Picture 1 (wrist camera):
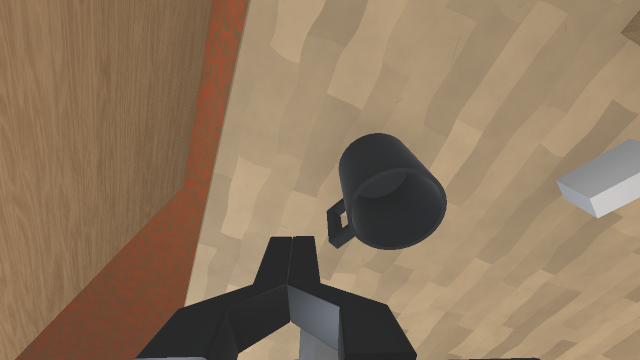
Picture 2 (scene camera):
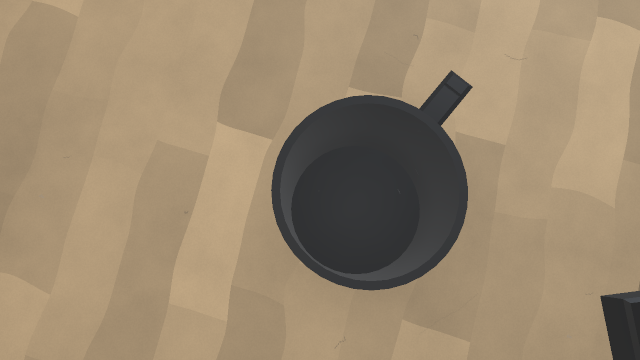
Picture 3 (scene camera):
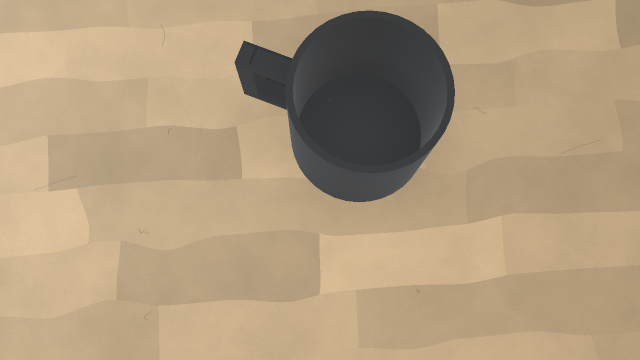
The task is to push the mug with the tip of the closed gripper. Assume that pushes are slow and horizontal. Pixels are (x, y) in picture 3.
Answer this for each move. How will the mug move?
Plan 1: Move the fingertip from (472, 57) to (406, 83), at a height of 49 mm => It slides along with almost no turn.
